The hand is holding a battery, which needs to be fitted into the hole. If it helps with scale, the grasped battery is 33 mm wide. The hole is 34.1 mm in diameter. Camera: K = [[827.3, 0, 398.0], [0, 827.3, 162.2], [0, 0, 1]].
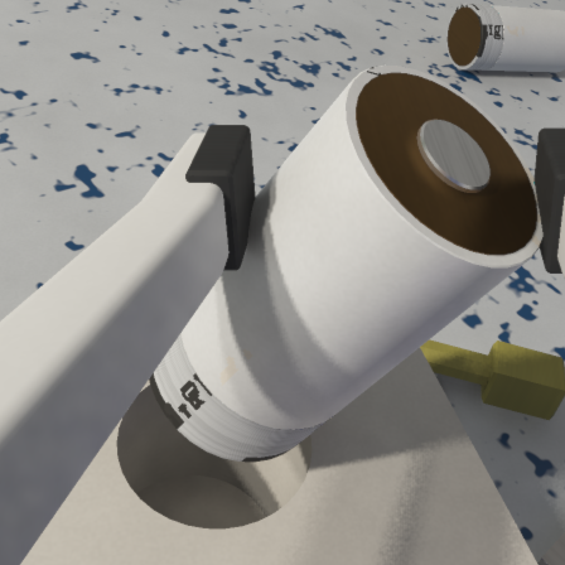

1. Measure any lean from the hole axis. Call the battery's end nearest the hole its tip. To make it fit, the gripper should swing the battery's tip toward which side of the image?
Right

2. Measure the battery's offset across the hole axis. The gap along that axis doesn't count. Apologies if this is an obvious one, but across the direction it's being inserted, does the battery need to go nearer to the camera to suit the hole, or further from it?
nearer

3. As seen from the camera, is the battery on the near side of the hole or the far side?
far

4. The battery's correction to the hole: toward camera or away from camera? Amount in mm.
Toward camera, 4.4 mm.

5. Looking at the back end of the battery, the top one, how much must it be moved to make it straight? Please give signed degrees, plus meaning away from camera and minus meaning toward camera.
+8°
